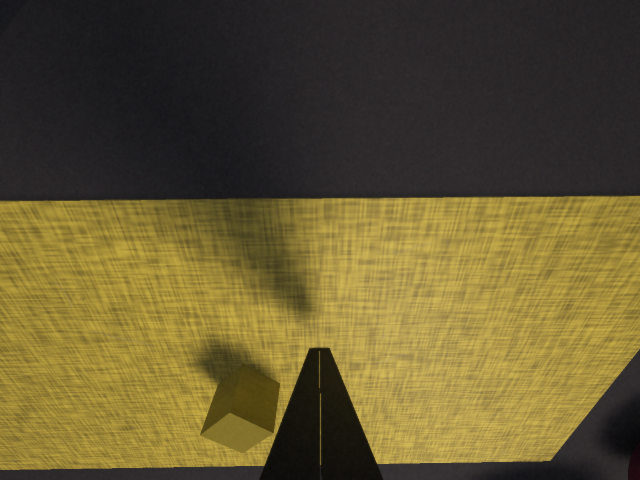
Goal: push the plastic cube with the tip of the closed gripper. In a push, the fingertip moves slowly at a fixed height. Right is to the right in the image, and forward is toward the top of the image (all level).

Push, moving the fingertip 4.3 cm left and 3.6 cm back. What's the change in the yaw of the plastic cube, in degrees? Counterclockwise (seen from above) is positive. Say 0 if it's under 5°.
29

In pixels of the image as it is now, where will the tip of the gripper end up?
(241, 400)

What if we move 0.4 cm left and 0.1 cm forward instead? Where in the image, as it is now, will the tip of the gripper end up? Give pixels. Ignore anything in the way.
(310, 353)

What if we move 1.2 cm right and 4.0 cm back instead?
(340, 403)

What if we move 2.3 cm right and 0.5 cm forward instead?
(368, 347)

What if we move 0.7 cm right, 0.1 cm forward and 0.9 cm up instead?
(336, 370)

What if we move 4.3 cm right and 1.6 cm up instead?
(419, 384)

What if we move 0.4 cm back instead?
(319, 360)
